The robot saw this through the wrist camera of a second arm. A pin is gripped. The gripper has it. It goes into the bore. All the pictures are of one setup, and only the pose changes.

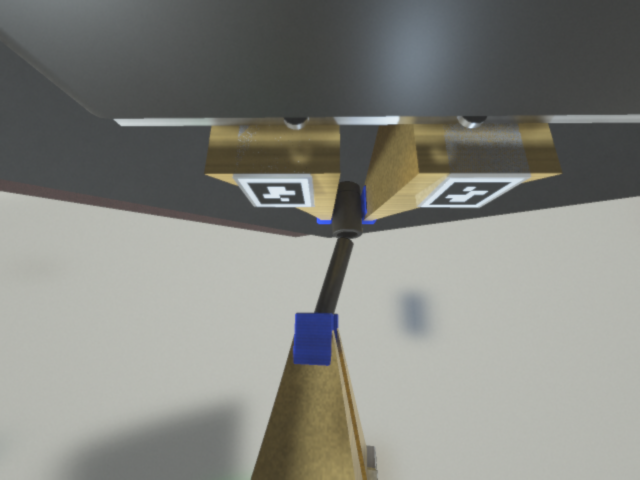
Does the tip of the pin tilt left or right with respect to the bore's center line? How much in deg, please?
Right, 16°
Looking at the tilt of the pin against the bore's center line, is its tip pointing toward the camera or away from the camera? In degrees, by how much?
Away, 8°
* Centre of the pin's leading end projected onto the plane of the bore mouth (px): [345, 236]

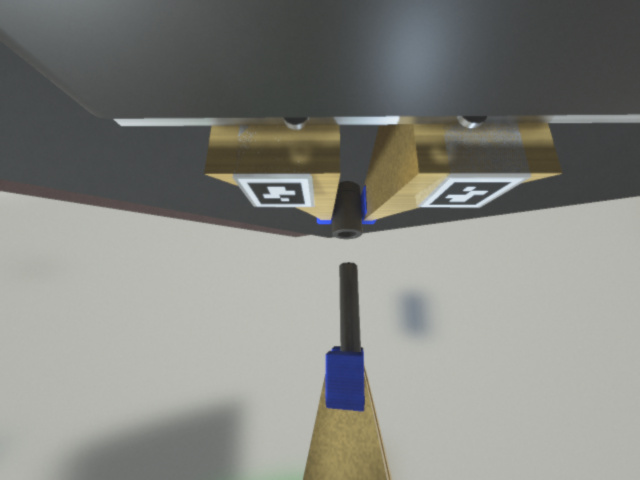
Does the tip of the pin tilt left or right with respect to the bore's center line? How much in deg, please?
0°
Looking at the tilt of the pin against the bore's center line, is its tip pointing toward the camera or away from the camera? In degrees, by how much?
0°
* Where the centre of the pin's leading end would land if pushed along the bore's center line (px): [347, 234]

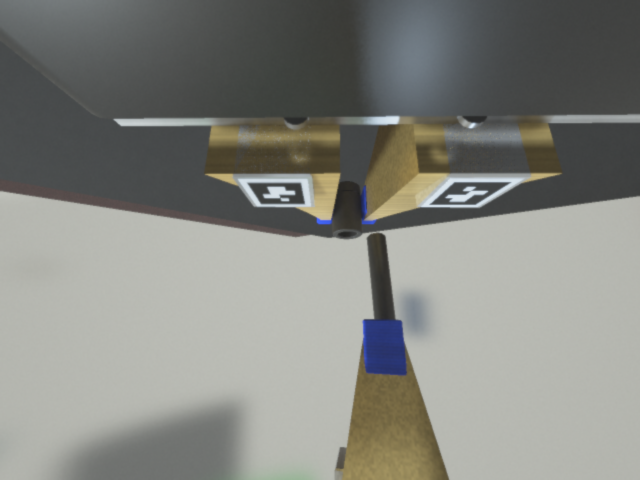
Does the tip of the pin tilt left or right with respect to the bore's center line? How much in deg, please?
Left, 2°
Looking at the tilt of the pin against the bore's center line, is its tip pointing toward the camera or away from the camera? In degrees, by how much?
0°
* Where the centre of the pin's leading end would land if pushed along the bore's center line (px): [375, 231]

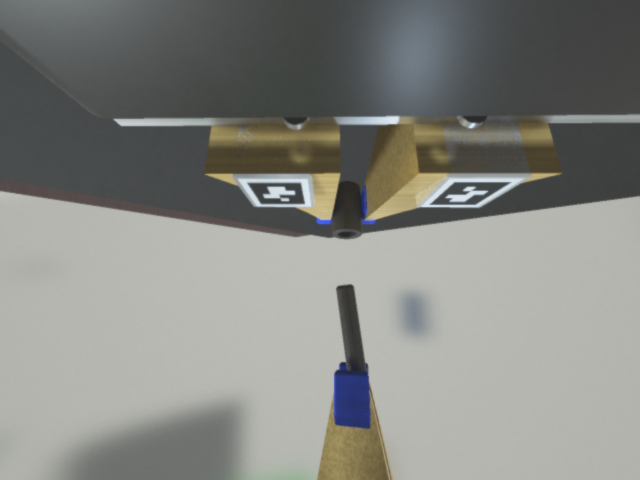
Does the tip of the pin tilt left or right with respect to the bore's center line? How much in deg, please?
Left, 7°
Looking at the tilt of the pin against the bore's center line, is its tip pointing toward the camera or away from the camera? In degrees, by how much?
Toward, 11°
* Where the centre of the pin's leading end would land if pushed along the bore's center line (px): [343, 237]

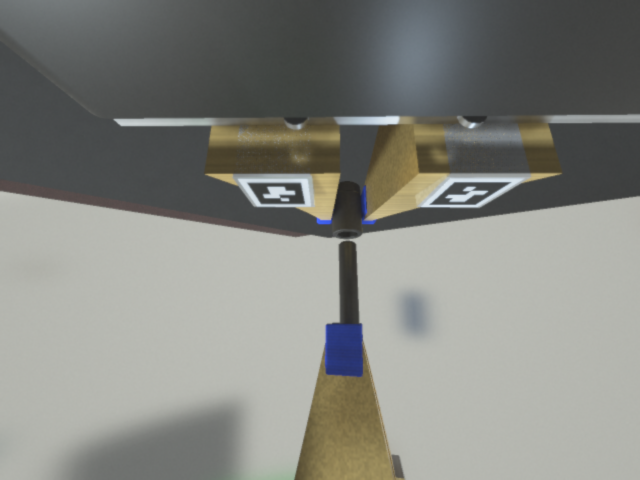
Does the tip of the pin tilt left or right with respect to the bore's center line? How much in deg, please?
0°
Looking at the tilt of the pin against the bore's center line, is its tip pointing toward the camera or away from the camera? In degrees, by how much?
0°
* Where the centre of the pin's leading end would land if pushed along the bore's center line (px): [347, 234]

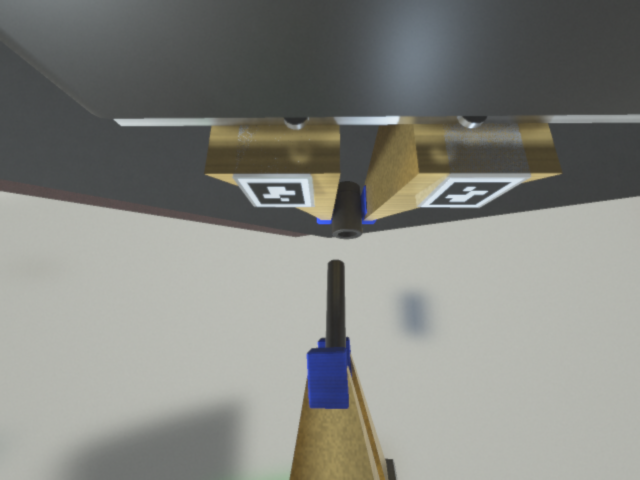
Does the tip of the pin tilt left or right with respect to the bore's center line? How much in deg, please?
Right, 1°
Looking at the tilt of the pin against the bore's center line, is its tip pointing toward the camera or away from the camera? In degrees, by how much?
Away, 11°
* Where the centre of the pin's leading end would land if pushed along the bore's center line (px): [335, 239]

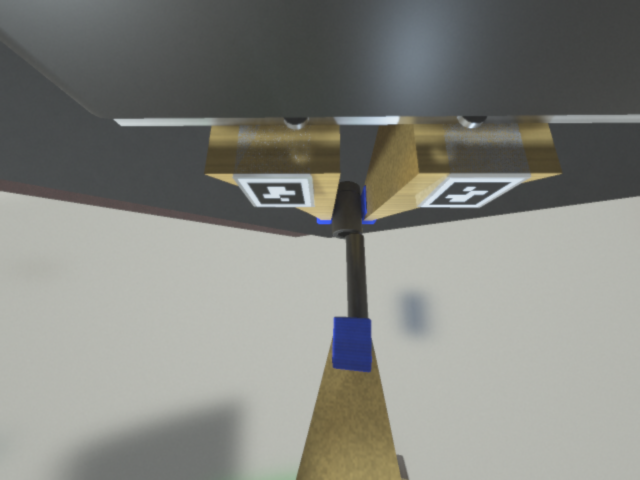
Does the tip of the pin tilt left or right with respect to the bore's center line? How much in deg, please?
0°
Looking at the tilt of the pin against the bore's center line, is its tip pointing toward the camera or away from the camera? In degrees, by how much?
0°
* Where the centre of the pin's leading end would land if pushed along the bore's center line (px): [354, 231]

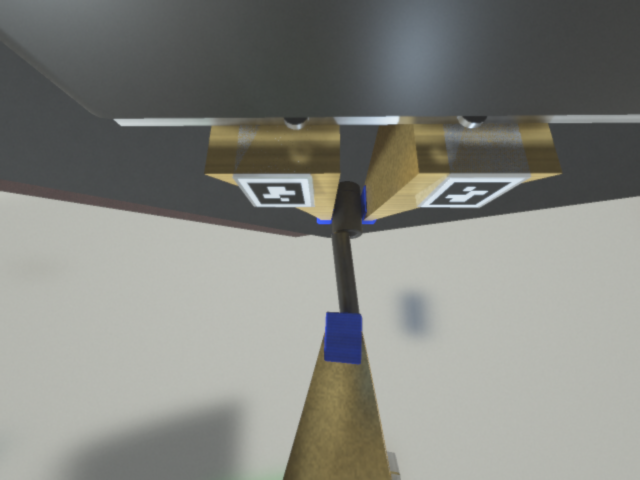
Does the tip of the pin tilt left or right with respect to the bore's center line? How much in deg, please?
Left, 6°
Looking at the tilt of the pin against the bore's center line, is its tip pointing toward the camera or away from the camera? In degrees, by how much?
Toward, 7°
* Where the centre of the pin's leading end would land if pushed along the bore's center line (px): [339, 231]
